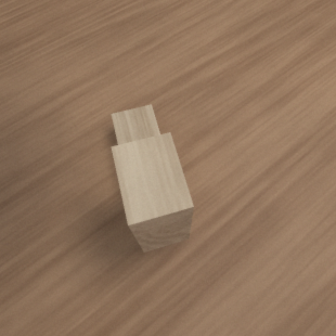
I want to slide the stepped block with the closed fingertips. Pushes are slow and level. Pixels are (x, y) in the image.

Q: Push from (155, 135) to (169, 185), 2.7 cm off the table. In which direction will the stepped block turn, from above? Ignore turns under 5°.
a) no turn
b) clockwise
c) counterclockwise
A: b
